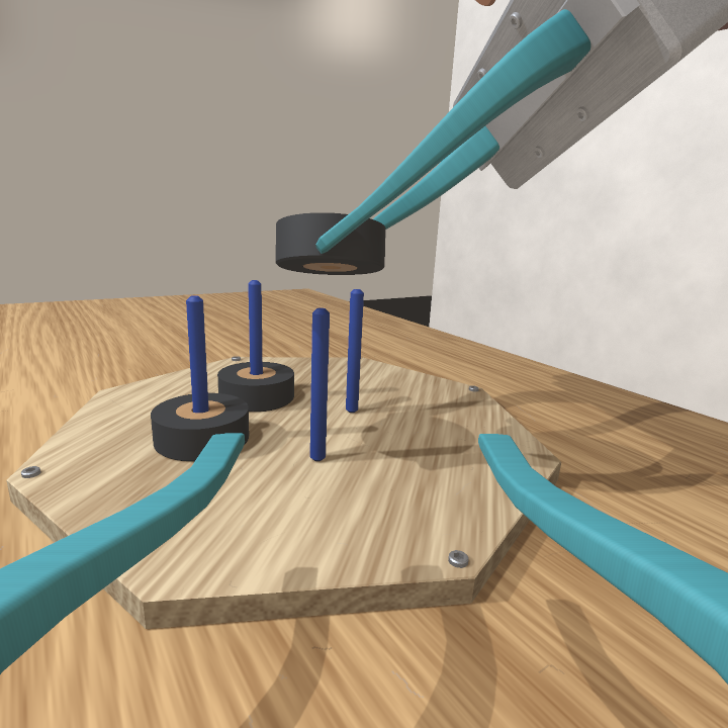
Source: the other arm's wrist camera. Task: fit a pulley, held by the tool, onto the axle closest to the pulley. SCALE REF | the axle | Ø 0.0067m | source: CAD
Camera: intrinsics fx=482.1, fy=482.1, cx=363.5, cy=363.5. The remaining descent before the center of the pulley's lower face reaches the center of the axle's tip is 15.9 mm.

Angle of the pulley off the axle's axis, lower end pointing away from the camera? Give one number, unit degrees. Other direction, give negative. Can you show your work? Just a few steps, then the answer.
If it were straight, the pulley would be seen about 84° from end-on
It's seen about 99° from end-on
Its back end leans 99 - 84 = 15° away from the camera, so its lower end points toward the camera
=> -15
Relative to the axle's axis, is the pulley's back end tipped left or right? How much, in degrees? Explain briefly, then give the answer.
Lower end at (330, 267)
10 mm back along its center line: (331, 240)
If it were straight, that would be at (331, 240)
The difference has a component of 0.1 px left
At about 2.68 px/mm, that's 0.1 / 2.68 = 0.0 mm
Its back end leans asin(0.0 / 10) = 0° that way
=> 0 deg
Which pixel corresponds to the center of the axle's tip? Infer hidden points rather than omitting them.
(321, 308)
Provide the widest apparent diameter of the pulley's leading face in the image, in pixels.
109 px
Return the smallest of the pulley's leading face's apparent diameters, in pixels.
17 px
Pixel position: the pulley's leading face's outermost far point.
(329, 275)
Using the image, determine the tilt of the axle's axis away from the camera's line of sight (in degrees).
79 deg
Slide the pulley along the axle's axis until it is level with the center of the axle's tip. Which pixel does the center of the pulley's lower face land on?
(329, 309)
